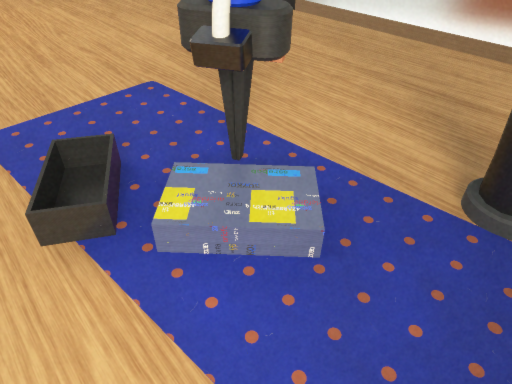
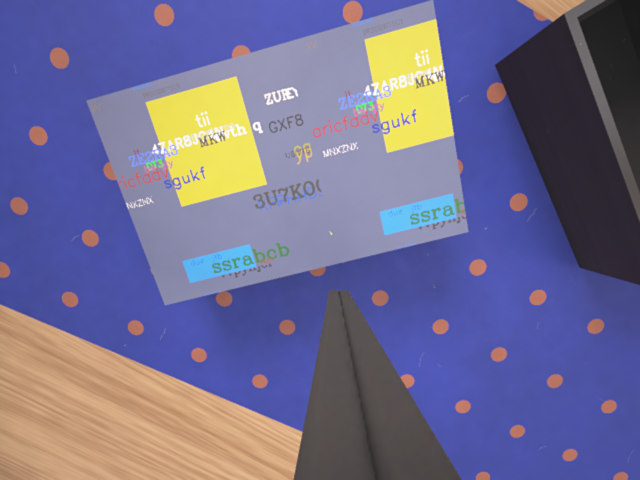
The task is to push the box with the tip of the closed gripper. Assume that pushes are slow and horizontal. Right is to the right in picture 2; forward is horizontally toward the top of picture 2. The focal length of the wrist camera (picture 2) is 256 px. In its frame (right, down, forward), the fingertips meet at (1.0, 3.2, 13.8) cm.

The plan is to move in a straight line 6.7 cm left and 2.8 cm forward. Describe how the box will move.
It slides, and turns clockwise by about 15° (seen from above).

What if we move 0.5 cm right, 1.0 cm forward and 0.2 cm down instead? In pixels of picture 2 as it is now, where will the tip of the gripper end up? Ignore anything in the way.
(346, 280)
